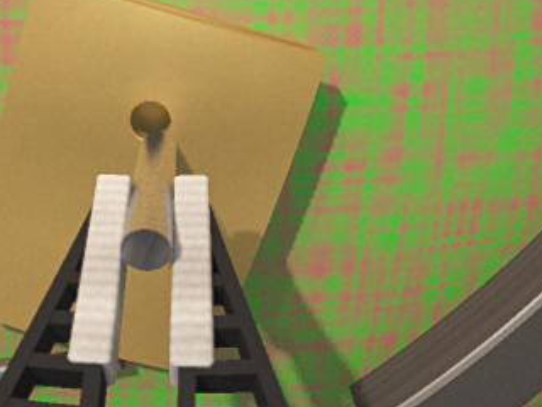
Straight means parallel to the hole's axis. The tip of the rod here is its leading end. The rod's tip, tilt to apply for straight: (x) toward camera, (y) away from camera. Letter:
y
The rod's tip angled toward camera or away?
toward
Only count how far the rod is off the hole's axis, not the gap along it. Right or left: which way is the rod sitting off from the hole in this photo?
right
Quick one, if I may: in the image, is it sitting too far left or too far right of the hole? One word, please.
right
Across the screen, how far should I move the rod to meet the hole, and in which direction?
2.1 mm to the left
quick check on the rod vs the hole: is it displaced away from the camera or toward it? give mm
away from the camera, 4.8 mm
